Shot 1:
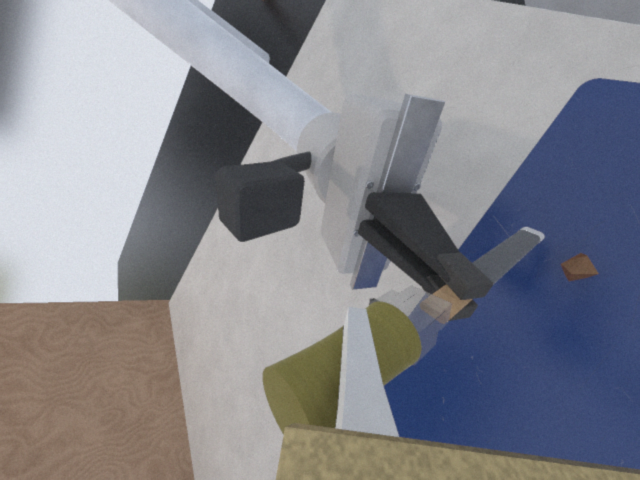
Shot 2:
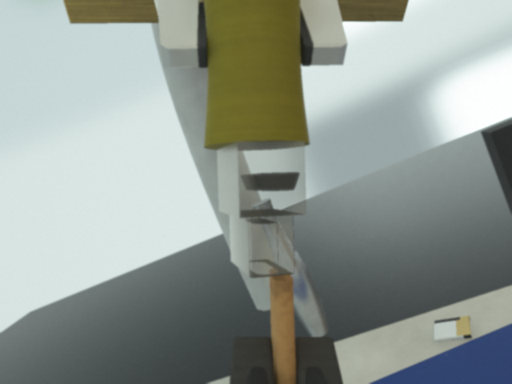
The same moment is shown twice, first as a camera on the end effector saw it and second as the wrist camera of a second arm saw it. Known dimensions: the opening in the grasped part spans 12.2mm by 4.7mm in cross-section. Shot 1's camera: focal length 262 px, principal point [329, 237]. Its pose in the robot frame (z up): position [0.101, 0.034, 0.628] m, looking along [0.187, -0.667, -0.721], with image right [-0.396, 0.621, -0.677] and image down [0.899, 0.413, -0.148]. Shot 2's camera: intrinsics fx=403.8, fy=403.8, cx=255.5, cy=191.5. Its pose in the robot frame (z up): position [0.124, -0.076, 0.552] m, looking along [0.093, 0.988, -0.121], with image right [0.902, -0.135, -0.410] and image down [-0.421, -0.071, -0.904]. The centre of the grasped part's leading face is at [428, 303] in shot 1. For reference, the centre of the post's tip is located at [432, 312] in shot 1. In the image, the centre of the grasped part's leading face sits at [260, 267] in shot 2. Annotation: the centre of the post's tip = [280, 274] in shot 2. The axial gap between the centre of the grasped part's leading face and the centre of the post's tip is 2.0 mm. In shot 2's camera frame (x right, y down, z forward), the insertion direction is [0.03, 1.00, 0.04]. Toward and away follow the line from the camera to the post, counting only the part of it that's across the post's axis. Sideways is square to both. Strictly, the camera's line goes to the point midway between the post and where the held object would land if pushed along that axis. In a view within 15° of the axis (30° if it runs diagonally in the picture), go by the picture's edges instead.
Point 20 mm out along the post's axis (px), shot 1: [402, 336]
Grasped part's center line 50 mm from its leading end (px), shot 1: [328, 380]
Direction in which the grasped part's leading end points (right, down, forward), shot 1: [0.75, -0.23, 0.62]
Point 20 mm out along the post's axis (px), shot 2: [277, 176]
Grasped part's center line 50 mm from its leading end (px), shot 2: [252, 12]
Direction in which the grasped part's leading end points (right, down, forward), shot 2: [0.03, 1.00, 0.03]
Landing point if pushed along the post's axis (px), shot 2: [260, 277]
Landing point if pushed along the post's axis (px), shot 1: [431, 301]
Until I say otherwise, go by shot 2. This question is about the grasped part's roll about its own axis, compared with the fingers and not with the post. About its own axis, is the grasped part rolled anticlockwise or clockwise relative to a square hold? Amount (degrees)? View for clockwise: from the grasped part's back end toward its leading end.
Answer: Anticlockwise, 11.5 degrees
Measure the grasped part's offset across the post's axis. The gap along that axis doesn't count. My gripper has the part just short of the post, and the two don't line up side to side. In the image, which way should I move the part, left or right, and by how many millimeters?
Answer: Right, 4.0 mm
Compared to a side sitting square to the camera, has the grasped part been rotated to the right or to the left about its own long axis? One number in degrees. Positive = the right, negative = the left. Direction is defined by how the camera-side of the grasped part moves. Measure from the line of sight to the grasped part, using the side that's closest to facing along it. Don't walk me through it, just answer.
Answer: 16.4
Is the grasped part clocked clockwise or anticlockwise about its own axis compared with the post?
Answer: Anticlockwise
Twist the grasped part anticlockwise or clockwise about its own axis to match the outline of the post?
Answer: Clockwise
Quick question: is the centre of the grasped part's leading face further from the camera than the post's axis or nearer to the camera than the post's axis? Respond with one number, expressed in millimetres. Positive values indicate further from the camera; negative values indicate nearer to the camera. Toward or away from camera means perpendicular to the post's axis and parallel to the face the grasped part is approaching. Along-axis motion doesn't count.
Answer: -2.4
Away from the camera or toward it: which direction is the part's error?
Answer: Toward the camera.
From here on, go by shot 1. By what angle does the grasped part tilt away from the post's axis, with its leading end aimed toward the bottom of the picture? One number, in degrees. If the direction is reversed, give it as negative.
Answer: -0.7
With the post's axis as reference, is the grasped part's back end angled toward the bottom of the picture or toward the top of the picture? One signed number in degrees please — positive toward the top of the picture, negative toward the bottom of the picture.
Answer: -0.7
